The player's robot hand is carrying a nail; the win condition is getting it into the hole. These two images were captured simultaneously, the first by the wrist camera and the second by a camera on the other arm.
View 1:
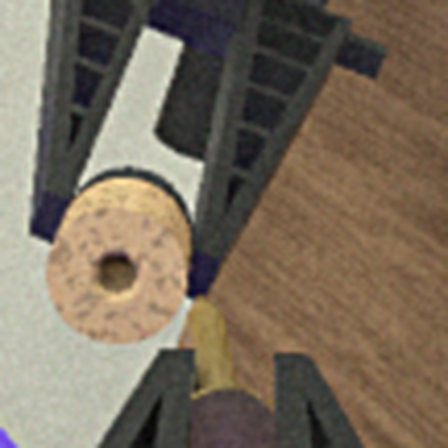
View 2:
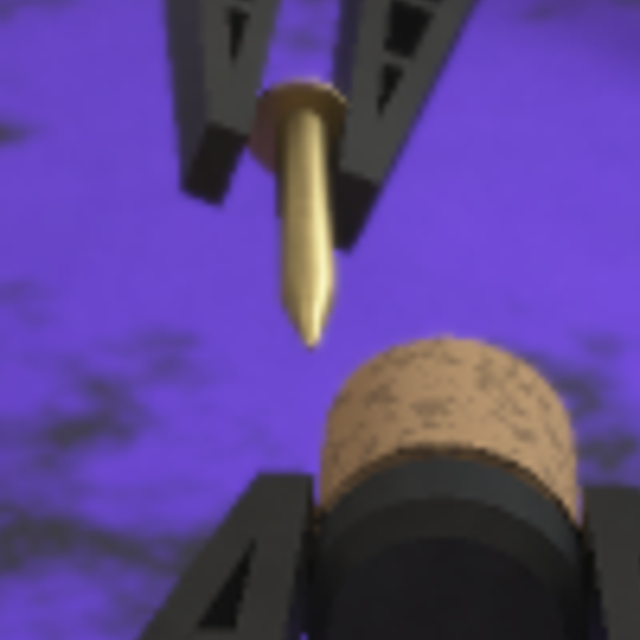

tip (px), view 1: [199, 299]
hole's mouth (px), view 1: [116, 276]
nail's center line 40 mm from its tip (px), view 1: [224, 431]
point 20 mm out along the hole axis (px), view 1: [101, 329]
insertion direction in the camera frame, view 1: [0.07, -0.09, 0.99]
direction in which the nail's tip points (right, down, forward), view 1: [-0.04, -0.09, 1.00]
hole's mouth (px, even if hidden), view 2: [447, 448]
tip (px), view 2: [310, 348]
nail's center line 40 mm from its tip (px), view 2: [300, 136]
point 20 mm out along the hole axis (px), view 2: [448, 324]
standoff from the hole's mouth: 8 mm
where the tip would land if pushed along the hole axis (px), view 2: [304, 397]
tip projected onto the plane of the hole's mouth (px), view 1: [201, 279]

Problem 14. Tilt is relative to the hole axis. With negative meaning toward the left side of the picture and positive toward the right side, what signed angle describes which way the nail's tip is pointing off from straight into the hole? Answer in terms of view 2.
+5.8°

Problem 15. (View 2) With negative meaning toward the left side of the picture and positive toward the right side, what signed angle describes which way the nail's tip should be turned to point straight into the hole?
-5.8°

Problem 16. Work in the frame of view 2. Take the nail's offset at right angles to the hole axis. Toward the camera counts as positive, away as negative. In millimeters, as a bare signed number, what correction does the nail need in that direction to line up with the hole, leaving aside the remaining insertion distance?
-4

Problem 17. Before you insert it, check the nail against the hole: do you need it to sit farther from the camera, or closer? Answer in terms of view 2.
Farther

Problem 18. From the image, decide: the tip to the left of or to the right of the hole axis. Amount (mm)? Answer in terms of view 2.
left, 13 mm

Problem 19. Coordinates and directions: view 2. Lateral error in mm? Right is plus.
-13 mm

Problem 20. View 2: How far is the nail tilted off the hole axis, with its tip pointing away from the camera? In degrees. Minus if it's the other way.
1.9

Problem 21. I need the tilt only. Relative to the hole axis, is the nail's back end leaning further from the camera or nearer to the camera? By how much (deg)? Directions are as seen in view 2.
nearer, 1.9°
